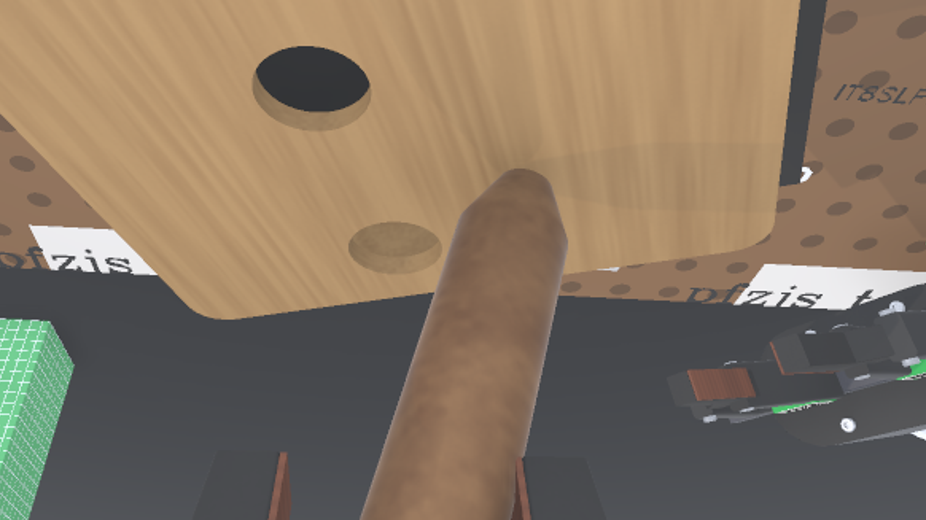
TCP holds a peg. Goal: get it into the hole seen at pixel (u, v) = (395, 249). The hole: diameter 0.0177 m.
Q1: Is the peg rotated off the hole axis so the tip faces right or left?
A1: right

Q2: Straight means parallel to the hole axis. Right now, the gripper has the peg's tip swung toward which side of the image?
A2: Right

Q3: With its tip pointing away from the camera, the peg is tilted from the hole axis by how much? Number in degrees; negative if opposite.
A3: 2

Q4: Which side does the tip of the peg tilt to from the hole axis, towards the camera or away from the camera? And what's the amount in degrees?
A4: away, 2 deg

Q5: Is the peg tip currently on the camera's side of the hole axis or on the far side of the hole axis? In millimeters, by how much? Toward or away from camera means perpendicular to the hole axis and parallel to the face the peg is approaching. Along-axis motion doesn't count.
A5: camera's side, 21 mm

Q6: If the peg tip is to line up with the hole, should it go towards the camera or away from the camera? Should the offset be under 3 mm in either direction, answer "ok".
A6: away

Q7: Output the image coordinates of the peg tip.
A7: (525, 187)

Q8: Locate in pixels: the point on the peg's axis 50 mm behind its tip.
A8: (445, 484)

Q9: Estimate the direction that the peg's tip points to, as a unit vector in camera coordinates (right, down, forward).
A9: [0.30, -0.72, 0.62]

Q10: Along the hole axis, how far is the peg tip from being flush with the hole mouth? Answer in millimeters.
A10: 3 mm

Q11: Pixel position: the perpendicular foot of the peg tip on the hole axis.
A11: (394, 260)

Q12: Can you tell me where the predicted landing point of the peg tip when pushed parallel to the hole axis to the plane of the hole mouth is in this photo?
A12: (523, 175)
